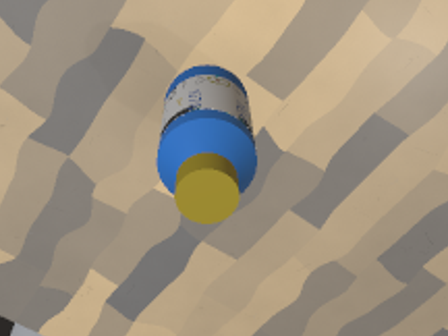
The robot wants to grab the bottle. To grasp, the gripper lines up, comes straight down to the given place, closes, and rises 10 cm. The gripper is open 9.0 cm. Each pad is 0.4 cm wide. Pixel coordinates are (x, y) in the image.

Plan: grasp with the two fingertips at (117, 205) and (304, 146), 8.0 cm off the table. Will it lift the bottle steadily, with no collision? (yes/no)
yes
